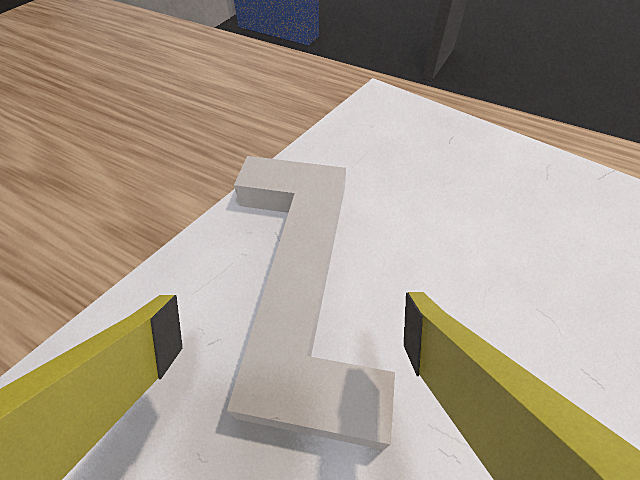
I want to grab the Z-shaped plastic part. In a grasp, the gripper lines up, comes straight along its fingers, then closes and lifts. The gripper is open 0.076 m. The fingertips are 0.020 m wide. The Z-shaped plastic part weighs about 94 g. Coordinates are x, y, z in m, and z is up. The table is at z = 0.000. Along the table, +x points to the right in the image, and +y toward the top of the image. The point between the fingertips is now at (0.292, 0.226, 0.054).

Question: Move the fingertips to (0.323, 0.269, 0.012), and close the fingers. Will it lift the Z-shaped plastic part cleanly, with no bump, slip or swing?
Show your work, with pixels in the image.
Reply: Open fingertips: (286, 275) and (437, 273)
Their height above the table: 0.012 m
Way in: a finger hits the Z-shaped plastic part at (270, 311).
Answer: No

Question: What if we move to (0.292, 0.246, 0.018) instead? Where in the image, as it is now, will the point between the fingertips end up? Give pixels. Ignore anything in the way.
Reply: (299, 312)

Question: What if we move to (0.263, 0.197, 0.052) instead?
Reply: (187, 417)
